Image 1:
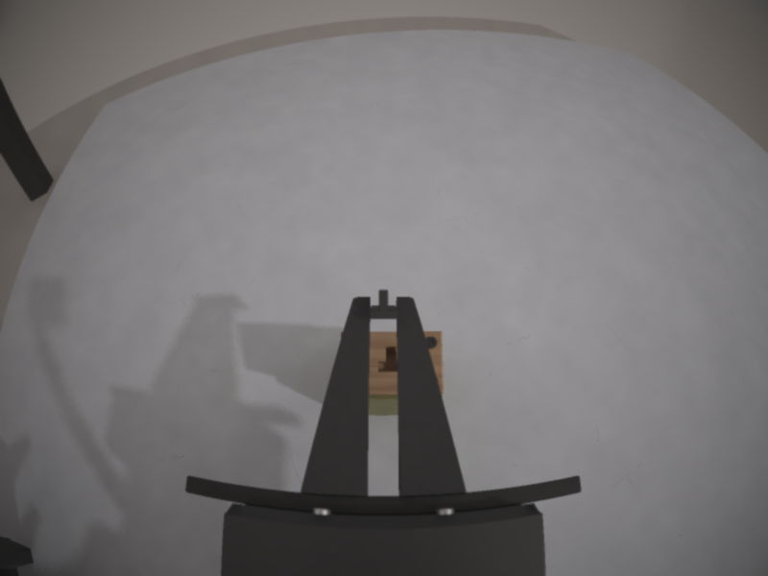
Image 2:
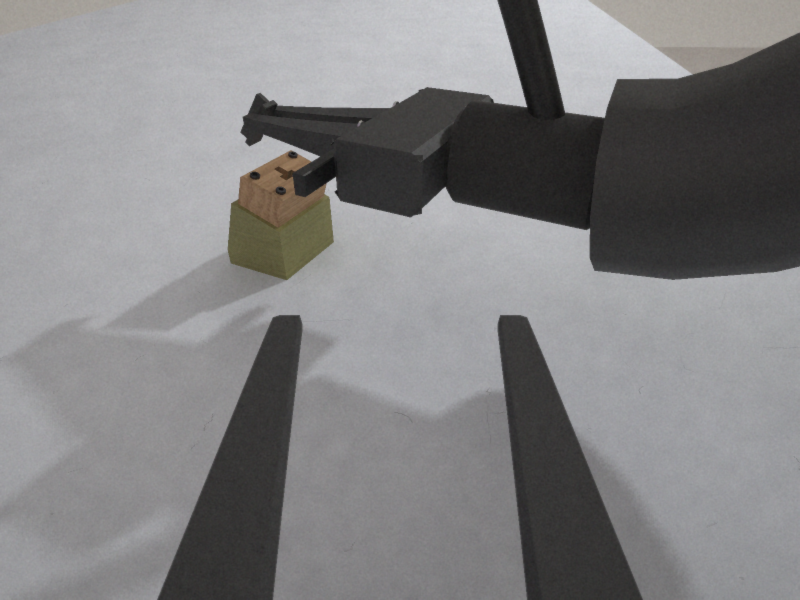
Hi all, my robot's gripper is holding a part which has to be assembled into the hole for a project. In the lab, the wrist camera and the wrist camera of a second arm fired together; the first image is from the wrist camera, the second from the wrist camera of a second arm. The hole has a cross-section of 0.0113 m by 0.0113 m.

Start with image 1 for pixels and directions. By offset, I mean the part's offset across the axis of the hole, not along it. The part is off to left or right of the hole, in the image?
Left

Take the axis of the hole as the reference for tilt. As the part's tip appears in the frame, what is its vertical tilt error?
Tip tilted up

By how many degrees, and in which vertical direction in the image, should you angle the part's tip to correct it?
17° down

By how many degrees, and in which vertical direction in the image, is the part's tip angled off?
17° up

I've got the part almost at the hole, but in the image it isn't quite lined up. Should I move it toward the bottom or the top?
bottom

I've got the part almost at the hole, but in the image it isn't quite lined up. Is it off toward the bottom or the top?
top
